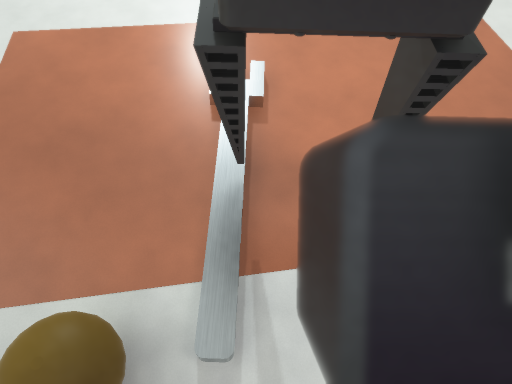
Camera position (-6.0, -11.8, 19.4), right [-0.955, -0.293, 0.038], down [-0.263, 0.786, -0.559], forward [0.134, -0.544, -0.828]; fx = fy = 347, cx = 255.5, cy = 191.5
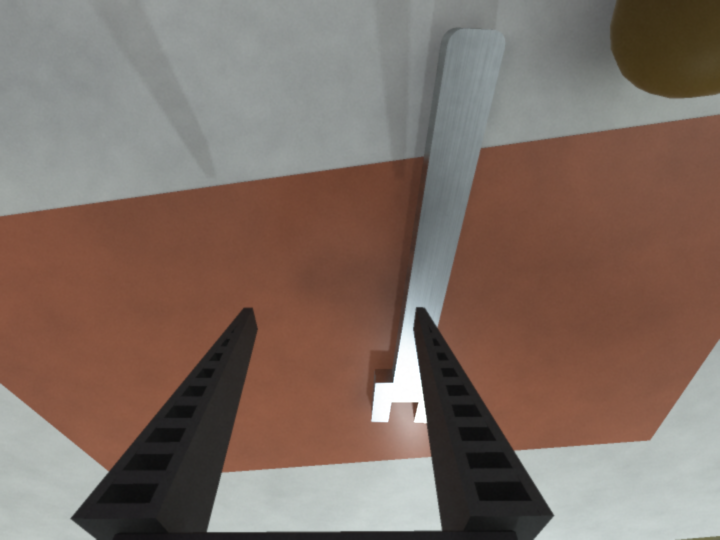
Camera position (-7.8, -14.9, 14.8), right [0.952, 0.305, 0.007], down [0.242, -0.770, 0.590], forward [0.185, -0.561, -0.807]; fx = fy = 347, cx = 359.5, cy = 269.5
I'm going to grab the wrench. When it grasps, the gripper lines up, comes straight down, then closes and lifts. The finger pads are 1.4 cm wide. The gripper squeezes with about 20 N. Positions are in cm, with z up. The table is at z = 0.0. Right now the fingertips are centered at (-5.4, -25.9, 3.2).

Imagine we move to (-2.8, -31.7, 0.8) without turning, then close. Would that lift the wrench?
No.
